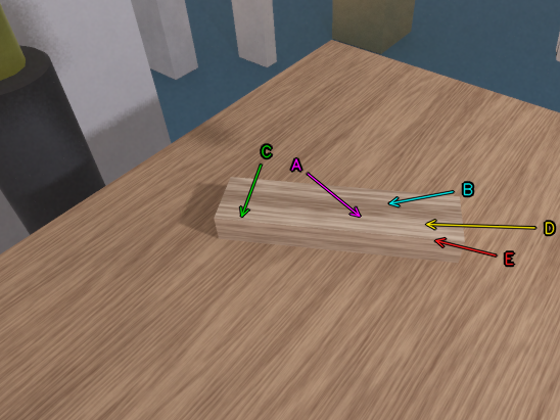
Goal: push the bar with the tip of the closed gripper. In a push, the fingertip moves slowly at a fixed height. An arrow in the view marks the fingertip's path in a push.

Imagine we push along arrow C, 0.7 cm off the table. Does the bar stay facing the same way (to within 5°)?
No

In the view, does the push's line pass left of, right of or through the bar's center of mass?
Left of it

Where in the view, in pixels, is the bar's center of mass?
[338, 217]

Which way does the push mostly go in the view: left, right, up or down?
down

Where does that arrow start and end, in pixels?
From [260, 164] to [241, 216]
